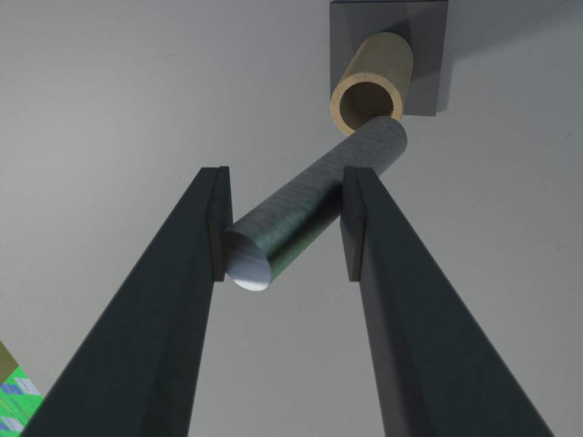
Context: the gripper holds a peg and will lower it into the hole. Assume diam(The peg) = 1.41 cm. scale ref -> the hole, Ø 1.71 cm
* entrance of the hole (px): (366, 108)
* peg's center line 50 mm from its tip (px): (293, 217)
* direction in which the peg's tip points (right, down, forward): [0.56, -0.46, 0.69]
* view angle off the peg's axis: 31.9°
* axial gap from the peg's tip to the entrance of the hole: 11.8 mm
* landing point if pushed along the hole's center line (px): (388, 123)
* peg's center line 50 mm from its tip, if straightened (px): (360, 233)
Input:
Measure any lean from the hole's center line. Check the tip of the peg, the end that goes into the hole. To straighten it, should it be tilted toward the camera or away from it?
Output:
Away from it
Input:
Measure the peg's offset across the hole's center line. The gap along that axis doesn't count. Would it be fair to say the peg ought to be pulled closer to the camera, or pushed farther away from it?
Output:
pulled
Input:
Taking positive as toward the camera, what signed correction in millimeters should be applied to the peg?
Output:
+2.7 mm
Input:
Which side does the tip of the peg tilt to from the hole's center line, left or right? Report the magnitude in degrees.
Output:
right, 17.5°
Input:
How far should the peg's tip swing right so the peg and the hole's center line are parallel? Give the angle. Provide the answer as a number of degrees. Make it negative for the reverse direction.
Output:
-17.5
